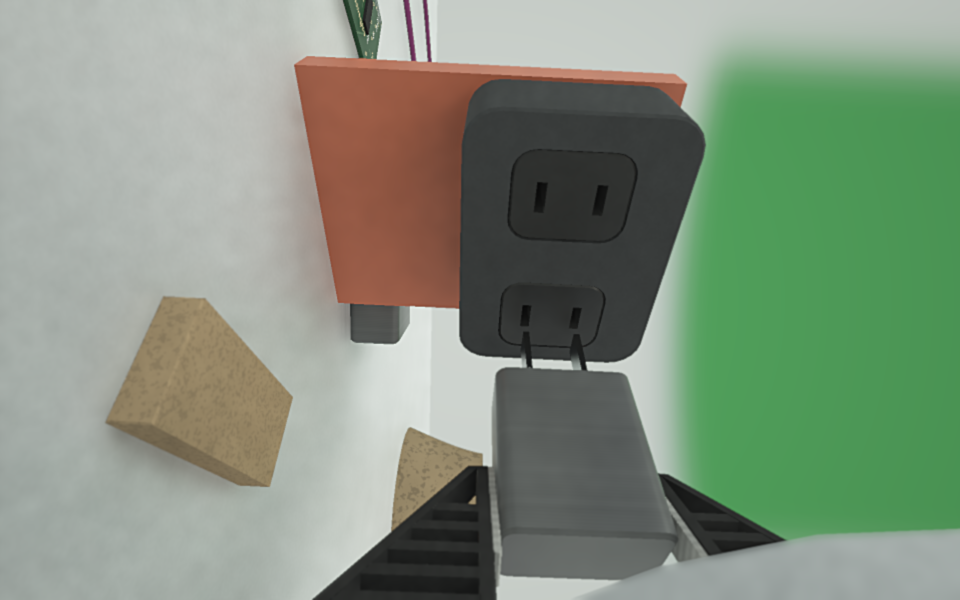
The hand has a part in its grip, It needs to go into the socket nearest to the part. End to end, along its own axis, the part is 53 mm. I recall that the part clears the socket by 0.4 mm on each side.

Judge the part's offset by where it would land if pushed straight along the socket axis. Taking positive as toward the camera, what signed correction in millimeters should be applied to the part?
+5 mm
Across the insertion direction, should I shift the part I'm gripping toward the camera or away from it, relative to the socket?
I should shift it toward the camera.
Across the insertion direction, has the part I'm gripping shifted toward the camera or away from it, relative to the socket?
It has shifted away from the camera.
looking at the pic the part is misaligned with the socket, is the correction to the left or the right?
to the right
